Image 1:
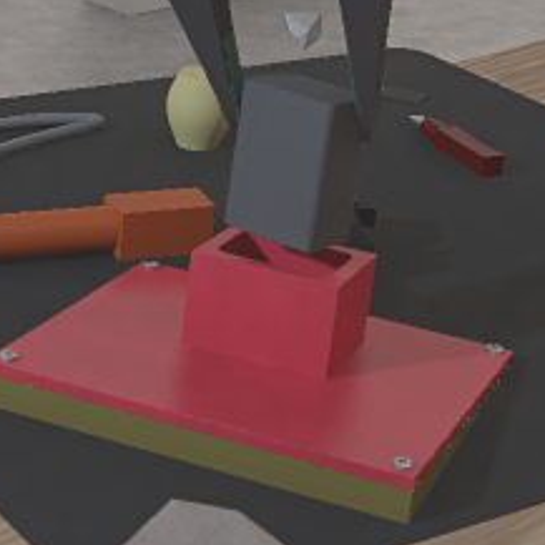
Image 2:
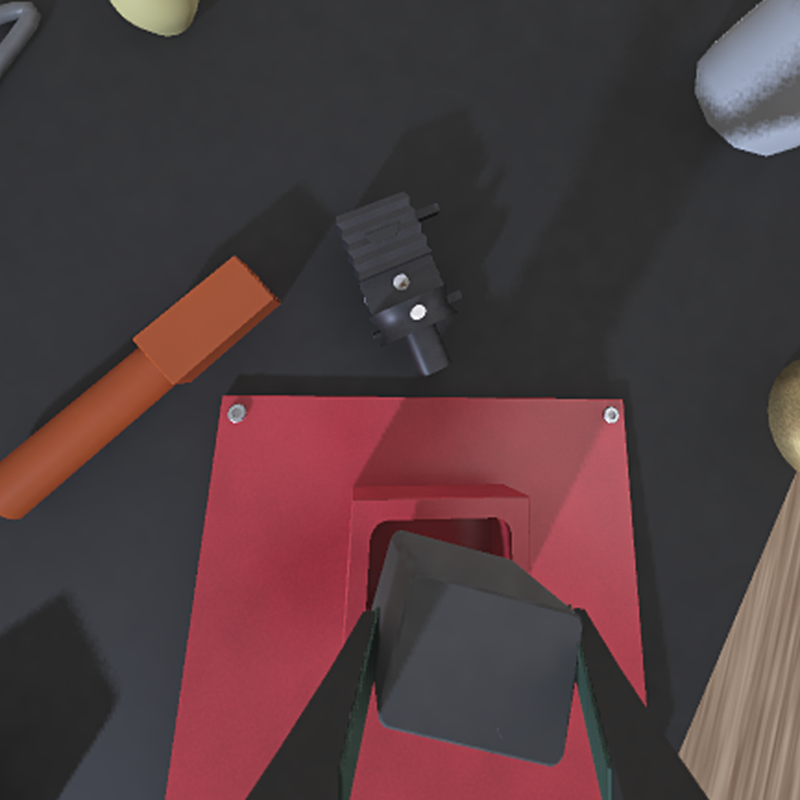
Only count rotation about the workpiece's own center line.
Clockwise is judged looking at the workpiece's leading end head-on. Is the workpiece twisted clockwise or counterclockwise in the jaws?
Counterclockwise

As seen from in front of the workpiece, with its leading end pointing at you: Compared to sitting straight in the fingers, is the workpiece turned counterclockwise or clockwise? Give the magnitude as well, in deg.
15 degrees counterclockwise

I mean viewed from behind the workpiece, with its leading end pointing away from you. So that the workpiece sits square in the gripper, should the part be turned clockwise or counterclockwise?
Counterclockwise
